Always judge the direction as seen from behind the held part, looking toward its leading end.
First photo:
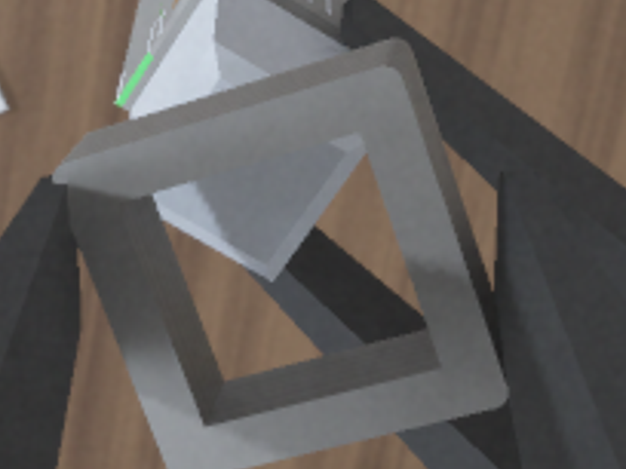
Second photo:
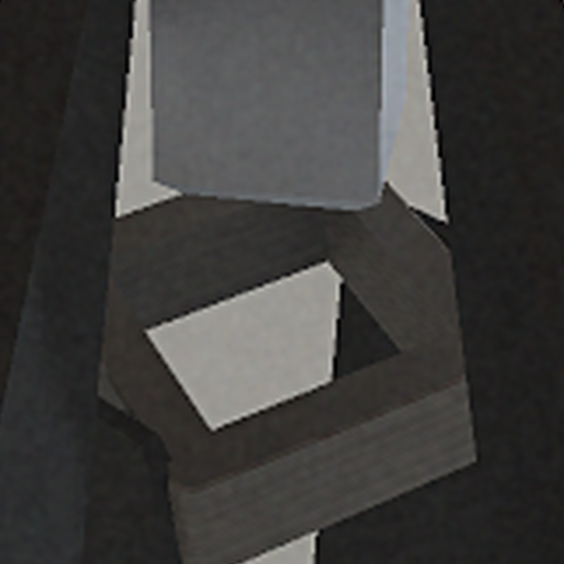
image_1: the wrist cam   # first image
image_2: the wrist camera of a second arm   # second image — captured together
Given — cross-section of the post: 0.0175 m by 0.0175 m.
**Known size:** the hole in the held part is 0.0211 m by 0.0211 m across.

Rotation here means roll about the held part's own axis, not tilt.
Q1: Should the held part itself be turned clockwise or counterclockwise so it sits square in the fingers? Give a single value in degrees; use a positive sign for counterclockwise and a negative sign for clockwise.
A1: -19
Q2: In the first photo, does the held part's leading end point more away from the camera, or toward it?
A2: Away
